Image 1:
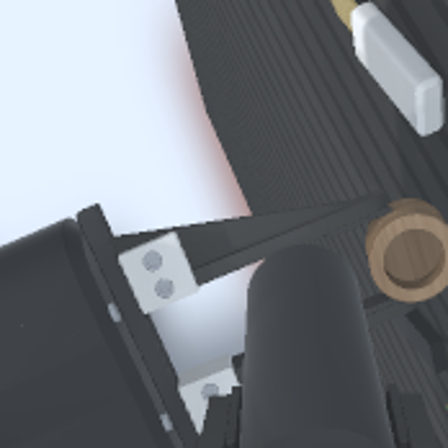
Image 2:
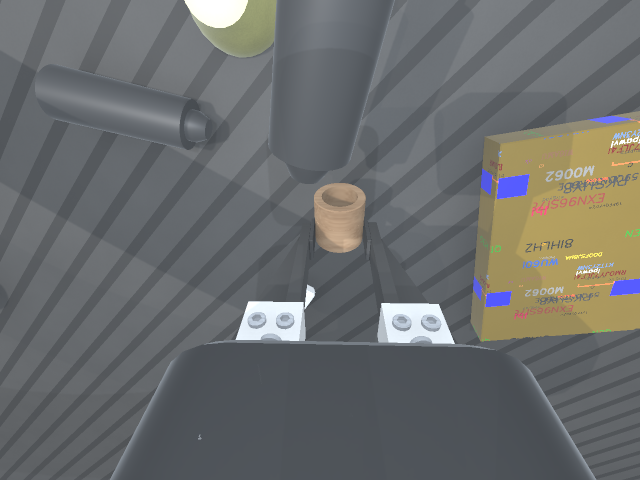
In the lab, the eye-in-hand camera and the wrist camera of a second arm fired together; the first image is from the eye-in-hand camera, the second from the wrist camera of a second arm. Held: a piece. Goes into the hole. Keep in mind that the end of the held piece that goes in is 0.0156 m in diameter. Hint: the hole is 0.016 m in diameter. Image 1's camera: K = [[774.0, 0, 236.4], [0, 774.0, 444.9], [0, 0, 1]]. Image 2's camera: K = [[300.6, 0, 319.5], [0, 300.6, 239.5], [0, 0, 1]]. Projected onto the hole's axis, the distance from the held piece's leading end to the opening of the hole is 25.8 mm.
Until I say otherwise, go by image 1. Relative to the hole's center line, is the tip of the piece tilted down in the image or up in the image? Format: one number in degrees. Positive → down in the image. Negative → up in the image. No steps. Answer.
-11
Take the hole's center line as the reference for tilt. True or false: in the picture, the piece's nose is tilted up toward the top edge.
True
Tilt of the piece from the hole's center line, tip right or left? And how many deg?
4° left
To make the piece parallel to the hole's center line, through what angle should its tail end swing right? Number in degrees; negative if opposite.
-4
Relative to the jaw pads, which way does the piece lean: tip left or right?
left
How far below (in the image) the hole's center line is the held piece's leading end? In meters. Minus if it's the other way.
-0.0011
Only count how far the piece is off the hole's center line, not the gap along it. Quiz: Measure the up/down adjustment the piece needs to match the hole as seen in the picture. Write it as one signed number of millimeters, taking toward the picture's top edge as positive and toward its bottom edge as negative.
-1.1 mm
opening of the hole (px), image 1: (414, 259)
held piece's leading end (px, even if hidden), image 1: (301, 278)
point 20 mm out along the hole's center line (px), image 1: (422, 279)
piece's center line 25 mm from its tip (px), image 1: (305, 331)
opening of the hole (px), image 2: (339, 196)
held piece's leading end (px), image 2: (305, 175)
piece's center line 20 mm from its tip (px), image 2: (316, 113)
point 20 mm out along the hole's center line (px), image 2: (340, 154)
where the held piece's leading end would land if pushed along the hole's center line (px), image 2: (309, 235)
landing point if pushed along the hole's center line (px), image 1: (304, 252)
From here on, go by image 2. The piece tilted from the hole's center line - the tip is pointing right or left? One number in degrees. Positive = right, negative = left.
-12
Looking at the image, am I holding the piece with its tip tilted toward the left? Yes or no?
Yes
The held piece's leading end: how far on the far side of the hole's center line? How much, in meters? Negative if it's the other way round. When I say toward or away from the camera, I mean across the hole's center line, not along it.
-0.0260
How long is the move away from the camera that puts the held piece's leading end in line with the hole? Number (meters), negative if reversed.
0.0260
